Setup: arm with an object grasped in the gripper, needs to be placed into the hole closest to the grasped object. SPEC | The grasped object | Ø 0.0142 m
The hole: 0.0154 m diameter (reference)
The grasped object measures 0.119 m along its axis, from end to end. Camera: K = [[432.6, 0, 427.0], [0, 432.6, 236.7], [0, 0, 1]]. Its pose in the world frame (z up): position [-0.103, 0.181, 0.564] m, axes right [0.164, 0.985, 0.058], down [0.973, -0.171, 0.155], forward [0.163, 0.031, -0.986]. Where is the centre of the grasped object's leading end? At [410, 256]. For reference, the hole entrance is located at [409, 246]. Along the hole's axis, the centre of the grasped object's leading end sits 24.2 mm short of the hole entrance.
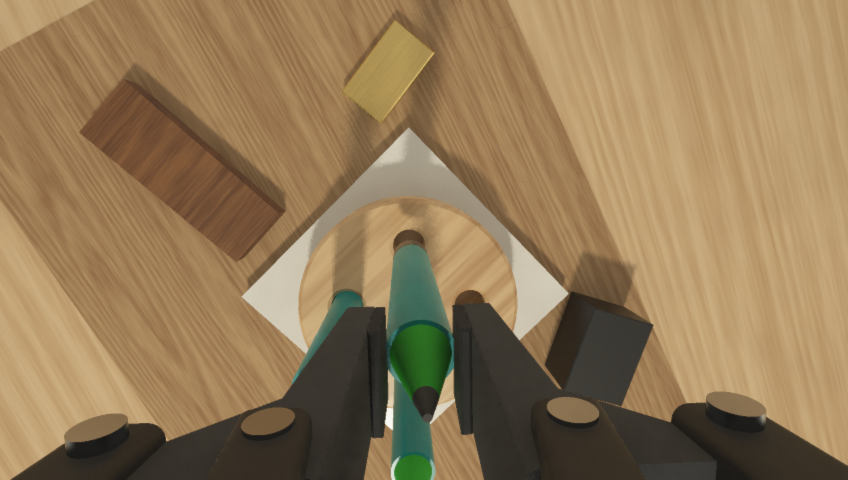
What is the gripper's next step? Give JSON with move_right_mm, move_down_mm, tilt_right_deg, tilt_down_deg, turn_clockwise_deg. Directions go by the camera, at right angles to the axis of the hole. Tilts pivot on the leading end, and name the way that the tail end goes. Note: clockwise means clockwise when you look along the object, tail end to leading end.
{"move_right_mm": -0.1, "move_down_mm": -0.2, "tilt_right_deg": 0, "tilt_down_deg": 0, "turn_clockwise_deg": 0}

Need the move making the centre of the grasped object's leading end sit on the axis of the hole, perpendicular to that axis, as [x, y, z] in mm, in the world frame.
[-0.2, -0.1, 0.0]

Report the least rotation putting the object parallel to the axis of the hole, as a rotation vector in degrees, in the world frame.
[0, 0, 0]

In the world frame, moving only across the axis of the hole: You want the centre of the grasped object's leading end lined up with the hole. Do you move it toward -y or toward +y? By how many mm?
-y, 0.1 mm
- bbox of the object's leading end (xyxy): [395, 242, 425, 270]
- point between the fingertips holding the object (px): [420, 350]
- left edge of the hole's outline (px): [392, 246]
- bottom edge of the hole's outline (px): [409, 262]
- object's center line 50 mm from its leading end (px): [414, 289]
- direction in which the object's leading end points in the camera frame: [-0.06, -0.15, 0.99]
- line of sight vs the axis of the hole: 10°
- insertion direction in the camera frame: [-0.06, -0.16, 0.99]
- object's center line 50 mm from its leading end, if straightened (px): [413, 289]
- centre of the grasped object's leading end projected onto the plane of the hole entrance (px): [409, 246]
